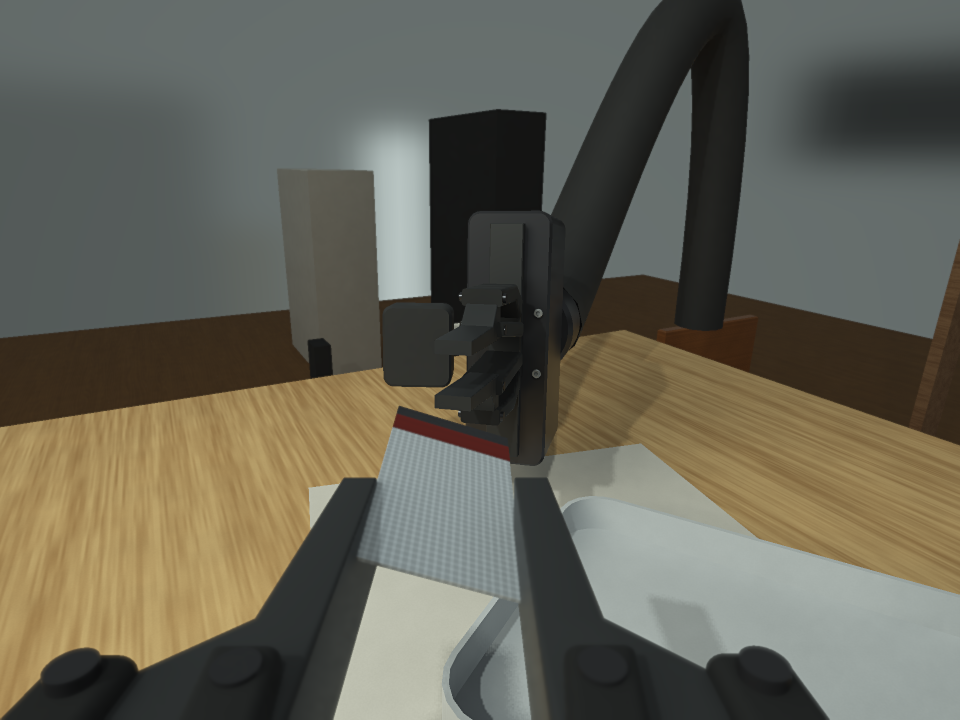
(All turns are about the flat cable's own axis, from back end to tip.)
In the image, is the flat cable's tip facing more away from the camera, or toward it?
Away
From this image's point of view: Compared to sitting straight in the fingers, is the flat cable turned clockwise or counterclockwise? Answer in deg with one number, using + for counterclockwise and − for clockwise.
-19
